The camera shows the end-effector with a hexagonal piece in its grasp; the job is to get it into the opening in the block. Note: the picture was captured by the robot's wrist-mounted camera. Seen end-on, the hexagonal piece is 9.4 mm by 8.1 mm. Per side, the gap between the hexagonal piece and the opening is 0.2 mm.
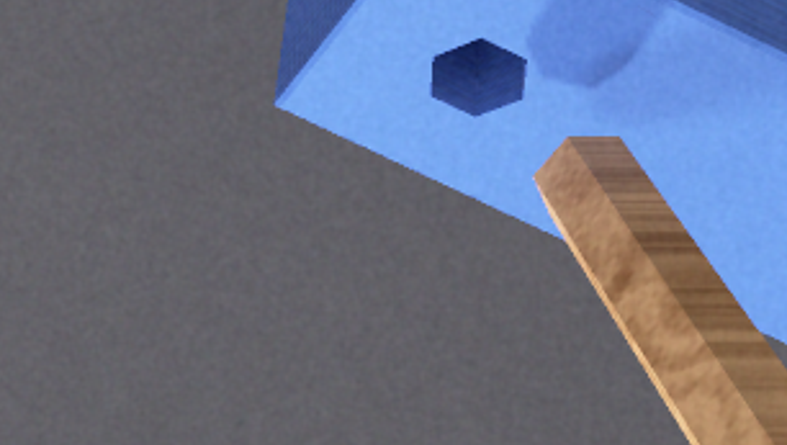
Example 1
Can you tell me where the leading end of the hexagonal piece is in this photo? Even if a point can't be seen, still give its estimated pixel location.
(582, 173)
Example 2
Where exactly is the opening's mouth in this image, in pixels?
(478, 78)
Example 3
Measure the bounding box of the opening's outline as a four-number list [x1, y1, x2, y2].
[430, 40, 526, 114]
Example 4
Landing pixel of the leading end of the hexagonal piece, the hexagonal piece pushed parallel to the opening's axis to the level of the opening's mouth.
(581, 90)
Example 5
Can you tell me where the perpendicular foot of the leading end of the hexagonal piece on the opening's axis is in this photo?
(475, 159)
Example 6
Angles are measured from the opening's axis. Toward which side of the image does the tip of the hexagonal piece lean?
Left
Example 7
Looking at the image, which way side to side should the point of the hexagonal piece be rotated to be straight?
Right
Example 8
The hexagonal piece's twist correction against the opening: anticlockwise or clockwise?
The twist correction is clockwise.
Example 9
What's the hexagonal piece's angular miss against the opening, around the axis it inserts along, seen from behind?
22 degrees counterclockwise
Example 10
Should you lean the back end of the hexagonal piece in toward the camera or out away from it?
away
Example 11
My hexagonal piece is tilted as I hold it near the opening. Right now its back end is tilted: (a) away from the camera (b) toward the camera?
b
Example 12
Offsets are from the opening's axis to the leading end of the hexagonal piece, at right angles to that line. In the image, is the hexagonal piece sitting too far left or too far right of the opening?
Right
